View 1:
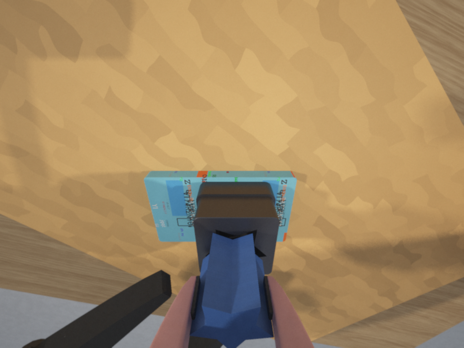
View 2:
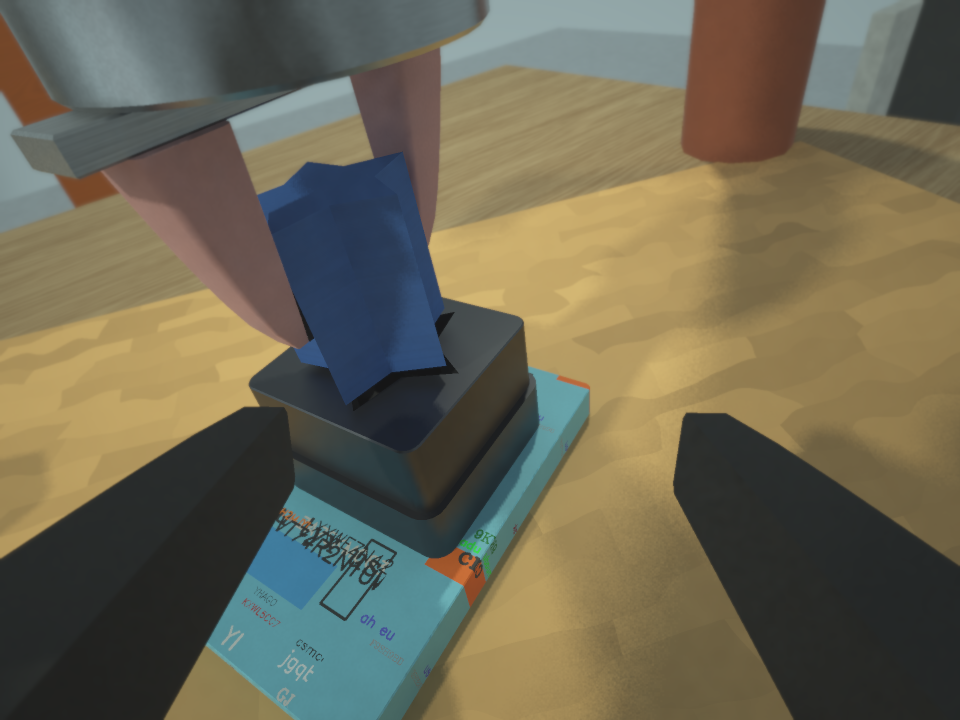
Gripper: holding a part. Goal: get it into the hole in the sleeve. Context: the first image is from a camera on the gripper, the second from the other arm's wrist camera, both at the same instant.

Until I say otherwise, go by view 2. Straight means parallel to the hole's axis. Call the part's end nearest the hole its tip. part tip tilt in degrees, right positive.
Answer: 3

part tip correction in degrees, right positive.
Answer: -3

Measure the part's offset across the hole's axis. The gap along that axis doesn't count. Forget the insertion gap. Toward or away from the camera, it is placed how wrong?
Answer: Too much toward the camera

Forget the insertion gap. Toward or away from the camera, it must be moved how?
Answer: Away from the camera

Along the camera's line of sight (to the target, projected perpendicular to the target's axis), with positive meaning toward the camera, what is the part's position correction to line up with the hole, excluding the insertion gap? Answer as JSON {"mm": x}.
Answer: {"mm": -1.7}

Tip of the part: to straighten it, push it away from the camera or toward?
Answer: Away

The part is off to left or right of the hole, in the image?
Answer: Left
